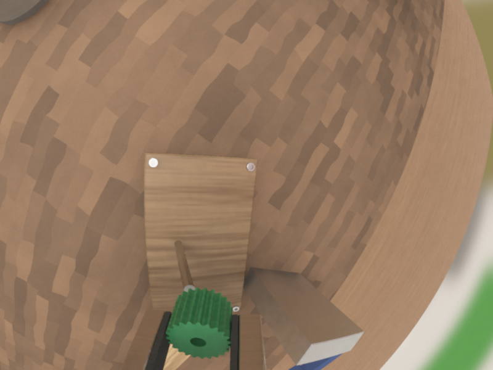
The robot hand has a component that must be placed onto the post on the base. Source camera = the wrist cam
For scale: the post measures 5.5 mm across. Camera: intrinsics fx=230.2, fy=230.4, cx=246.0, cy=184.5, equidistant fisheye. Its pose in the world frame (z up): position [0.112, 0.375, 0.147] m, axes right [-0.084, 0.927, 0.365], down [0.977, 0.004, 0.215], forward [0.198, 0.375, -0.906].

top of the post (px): [189, 289]
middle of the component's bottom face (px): [204, 308]
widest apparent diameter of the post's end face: 11 px
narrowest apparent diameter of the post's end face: 9 px
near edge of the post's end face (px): [188, 285]
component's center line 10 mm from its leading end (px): [201, 325]
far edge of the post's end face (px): [190, 293]
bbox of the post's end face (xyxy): [183, 285, 194, 293]
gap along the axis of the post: 17.2 mm
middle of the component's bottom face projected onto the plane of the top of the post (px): [196, 285]

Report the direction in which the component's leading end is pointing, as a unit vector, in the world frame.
[-0.07, 0.34, -0.94]

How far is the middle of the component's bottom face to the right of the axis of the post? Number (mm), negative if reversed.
3.9

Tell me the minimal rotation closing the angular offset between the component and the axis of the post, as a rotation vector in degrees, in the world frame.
[-20, -4, 0]

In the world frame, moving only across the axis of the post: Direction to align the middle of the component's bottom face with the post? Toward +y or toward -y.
-y

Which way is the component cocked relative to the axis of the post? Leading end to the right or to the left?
right

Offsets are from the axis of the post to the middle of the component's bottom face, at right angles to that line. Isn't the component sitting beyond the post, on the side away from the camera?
No

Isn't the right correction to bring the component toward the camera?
No
